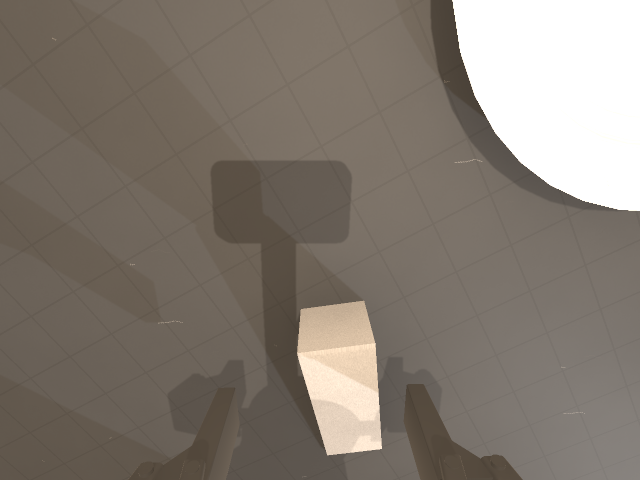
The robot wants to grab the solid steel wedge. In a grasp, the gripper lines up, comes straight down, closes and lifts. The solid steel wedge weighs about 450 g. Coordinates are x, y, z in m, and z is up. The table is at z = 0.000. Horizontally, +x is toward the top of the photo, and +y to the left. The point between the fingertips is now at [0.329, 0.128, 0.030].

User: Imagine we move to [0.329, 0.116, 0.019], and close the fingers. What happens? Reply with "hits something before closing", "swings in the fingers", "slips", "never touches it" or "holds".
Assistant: holds
